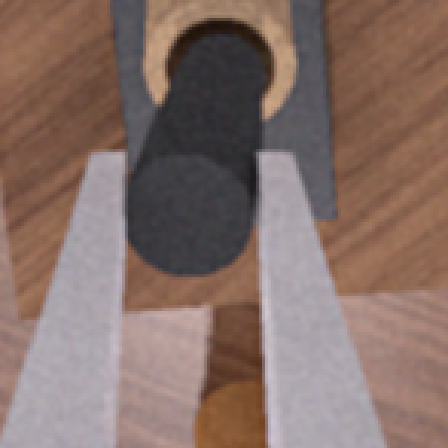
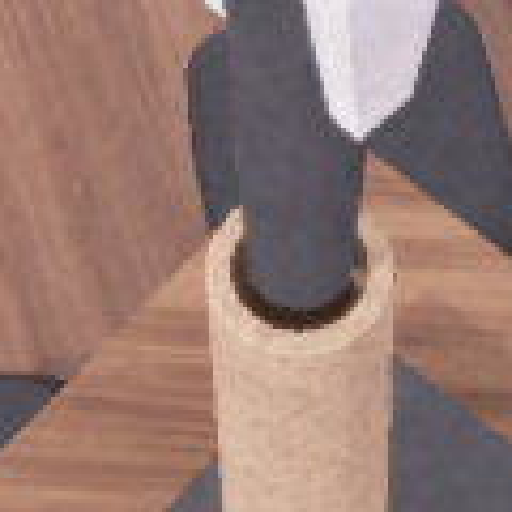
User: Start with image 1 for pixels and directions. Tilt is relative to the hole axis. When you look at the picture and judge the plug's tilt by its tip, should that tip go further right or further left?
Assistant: The tip should go further left.
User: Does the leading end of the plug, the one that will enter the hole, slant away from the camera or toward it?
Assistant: away
